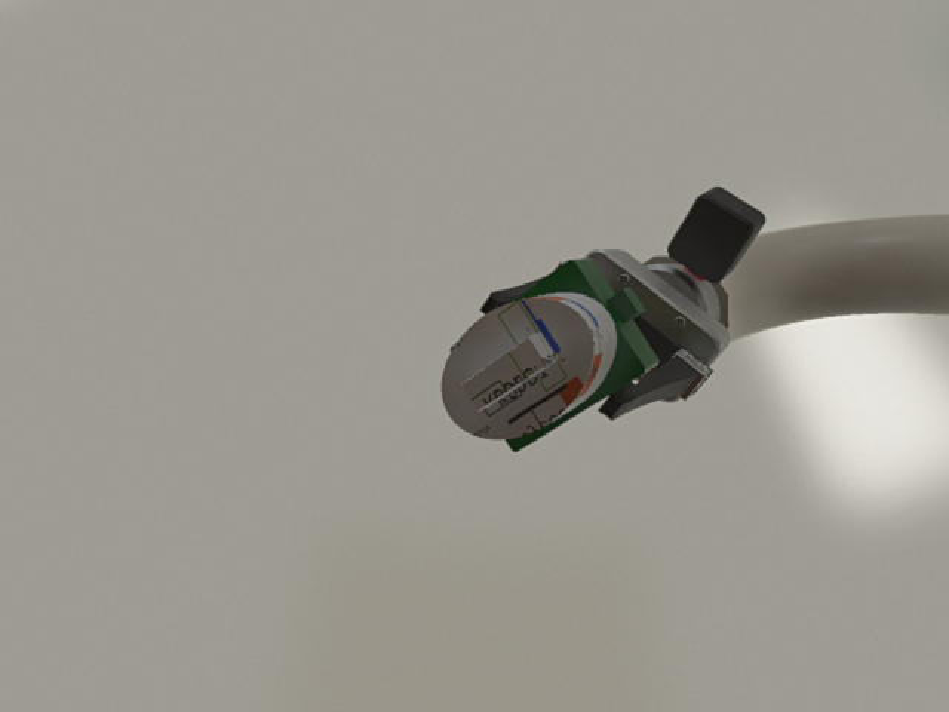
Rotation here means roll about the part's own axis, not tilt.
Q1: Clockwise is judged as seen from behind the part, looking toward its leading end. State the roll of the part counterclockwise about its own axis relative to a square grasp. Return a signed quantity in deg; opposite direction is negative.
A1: +18
